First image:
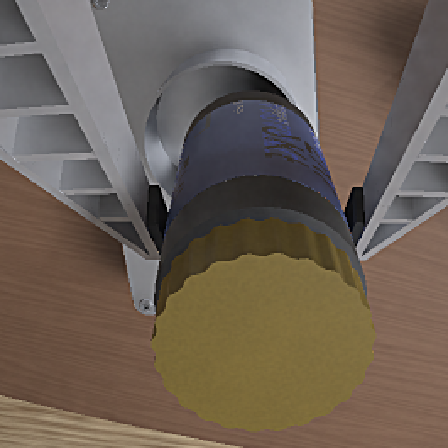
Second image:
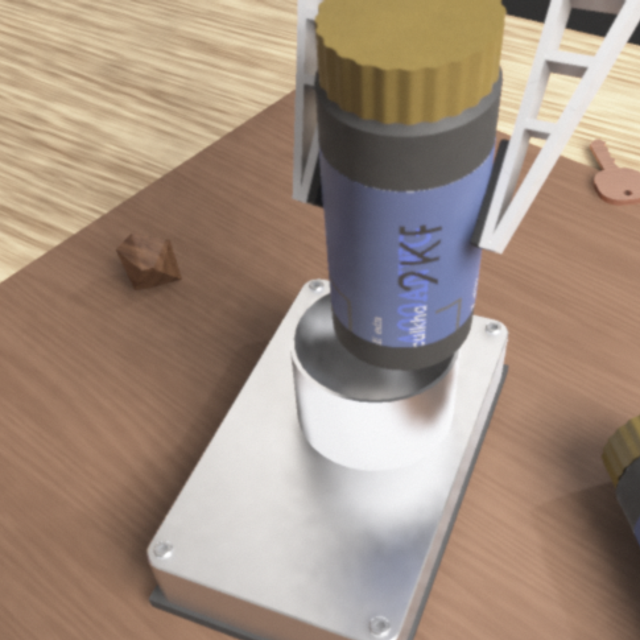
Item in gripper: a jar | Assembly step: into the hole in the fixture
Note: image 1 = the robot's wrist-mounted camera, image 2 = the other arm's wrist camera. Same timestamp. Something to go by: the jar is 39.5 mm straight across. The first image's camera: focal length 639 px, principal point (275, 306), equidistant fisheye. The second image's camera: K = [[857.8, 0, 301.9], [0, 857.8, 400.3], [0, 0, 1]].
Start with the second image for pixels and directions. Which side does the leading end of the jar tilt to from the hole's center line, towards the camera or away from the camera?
away
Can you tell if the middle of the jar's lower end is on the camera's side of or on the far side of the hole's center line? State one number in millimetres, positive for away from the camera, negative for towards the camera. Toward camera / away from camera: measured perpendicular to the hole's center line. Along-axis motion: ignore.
-3.7
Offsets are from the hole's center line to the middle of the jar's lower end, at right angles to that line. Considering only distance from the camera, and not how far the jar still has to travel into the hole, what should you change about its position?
Move it farther from the camera
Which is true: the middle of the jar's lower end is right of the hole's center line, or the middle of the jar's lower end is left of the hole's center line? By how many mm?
right, 7.7 mm
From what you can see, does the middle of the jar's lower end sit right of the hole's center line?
yes
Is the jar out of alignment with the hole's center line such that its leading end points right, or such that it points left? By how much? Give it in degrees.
right, 0.6 degrees
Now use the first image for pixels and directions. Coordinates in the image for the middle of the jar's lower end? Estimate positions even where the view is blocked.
(250, 154)
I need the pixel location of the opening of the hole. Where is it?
(222, 142)
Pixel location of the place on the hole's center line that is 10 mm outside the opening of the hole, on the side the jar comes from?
(221, 151)
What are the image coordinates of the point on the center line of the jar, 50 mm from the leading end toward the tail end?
(255, 233)
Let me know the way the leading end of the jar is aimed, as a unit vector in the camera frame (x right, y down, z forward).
[-0.06, -0.56, 0.83]
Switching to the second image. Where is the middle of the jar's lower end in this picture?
(401, 319)
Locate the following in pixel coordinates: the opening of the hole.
(374, 337)
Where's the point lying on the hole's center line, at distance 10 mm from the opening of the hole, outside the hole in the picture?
(374, 313)
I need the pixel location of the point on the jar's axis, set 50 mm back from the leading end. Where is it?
(405, 182)
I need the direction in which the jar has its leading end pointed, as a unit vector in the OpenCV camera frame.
[0.08, 0.58, 0.81]
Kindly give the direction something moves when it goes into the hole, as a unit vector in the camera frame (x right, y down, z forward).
[0.06, 0.64, 0.77]
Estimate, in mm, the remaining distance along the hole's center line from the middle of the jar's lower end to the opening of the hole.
11.2 mm
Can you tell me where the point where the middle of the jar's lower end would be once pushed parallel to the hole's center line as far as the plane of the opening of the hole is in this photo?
(400, 346)
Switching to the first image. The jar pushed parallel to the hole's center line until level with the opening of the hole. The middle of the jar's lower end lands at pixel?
(250, 143)
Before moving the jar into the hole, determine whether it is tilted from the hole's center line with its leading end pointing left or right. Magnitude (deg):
left, 1.4 degrees
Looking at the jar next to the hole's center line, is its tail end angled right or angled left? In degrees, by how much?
right, 1.4 degrees
